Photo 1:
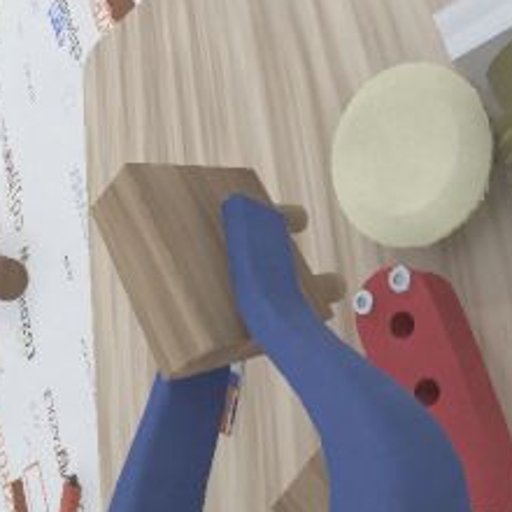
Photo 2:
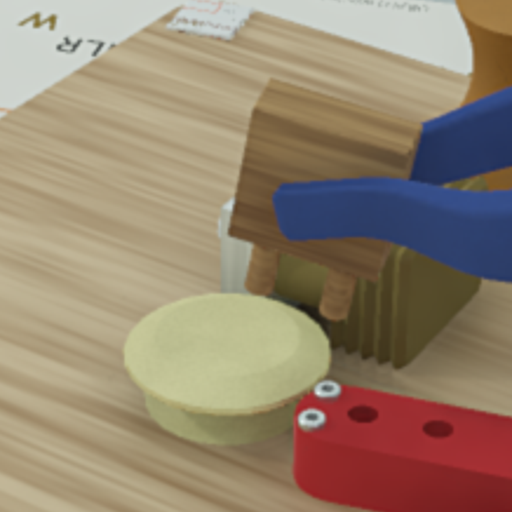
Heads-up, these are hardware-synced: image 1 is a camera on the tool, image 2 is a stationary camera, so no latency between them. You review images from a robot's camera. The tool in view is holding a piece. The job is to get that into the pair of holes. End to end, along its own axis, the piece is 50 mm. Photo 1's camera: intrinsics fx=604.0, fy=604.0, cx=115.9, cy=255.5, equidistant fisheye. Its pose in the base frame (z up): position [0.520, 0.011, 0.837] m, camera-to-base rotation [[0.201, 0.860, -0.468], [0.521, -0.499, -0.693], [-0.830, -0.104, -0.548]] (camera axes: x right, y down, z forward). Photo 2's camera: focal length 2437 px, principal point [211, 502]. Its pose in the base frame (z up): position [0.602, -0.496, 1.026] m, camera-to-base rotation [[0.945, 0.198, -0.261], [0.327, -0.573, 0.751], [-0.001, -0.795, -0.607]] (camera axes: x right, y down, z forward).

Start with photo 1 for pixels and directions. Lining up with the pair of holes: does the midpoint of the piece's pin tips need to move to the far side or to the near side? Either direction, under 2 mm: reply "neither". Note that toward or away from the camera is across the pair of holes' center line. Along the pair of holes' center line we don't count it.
Near side

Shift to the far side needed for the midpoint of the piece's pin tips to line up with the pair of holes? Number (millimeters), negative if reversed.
-13
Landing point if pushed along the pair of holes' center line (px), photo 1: [379, 263]

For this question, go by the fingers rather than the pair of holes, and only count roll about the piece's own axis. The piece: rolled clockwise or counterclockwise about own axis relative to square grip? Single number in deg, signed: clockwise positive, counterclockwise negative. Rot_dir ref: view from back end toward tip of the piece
-1
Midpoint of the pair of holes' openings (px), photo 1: [414, 358]
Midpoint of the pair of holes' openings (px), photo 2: [400, 421]

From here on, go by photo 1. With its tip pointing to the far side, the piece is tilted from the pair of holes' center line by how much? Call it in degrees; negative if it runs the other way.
+4
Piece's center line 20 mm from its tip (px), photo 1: [260, 258]
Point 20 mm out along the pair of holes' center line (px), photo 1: [371, 360]
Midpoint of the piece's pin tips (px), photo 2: [295, 300]
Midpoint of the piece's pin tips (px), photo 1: [316, 251]
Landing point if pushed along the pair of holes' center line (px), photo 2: [293, 399]
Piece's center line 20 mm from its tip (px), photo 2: [312, 229]

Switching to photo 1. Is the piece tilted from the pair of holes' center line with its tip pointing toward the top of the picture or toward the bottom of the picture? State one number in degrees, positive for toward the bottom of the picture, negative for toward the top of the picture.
-10

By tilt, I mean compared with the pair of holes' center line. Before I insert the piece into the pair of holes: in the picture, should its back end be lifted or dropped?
Lifted

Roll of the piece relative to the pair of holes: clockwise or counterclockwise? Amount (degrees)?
Counterclockwise, 2 degrees
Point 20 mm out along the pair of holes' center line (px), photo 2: [404, 348]
